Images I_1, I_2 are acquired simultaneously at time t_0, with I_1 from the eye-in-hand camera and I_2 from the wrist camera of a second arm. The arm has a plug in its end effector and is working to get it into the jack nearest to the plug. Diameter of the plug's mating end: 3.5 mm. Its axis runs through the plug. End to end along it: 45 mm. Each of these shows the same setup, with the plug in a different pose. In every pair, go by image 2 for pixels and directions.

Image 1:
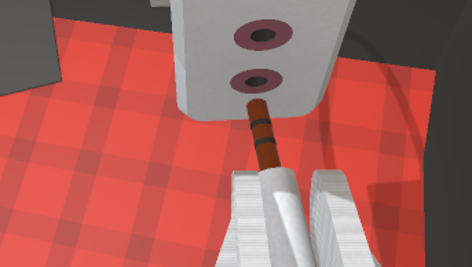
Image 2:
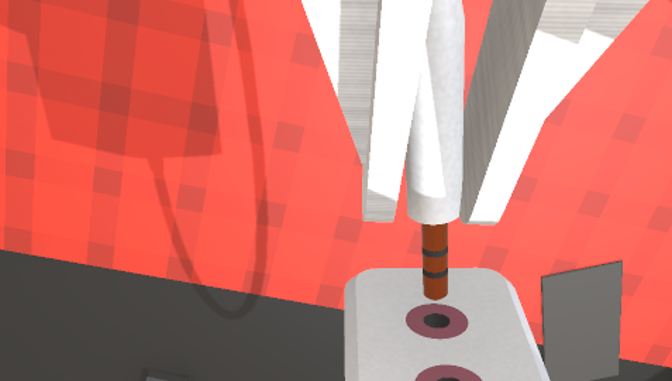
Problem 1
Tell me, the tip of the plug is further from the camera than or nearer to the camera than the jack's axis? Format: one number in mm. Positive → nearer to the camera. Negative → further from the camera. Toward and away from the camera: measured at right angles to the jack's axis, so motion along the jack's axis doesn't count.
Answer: -3.3
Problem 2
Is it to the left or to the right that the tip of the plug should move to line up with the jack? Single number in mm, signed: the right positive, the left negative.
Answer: 0.5

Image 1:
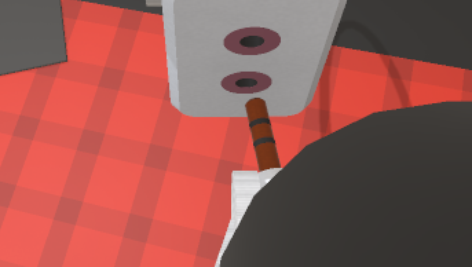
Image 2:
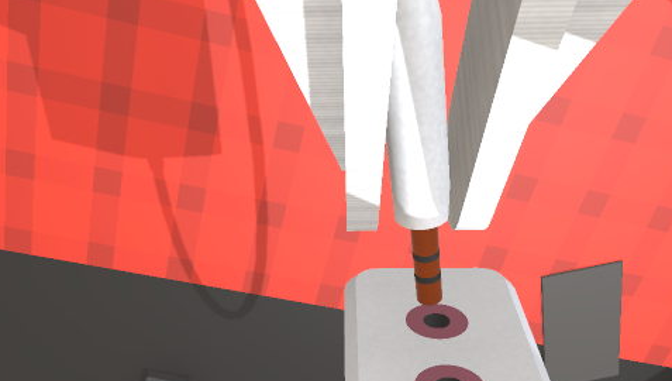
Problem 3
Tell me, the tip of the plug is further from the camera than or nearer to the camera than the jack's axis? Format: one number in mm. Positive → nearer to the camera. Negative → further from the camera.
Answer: 0.4
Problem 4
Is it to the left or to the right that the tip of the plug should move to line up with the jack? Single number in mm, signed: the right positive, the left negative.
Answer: 1.2

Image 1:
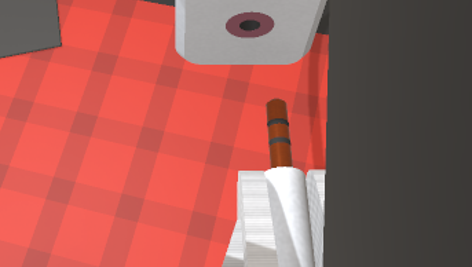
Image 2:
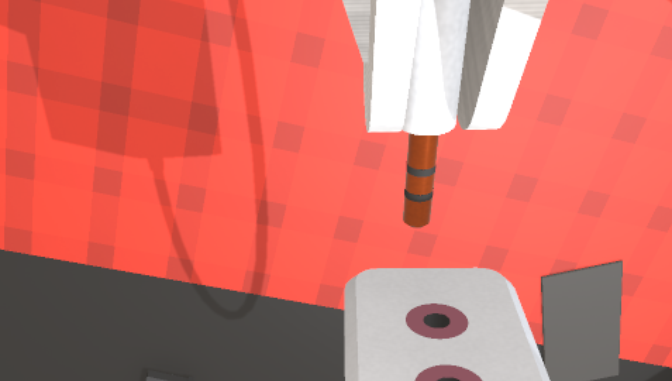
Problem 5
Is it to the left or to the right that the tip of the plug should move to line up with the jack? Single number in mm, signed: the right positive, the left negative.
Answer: 3.7
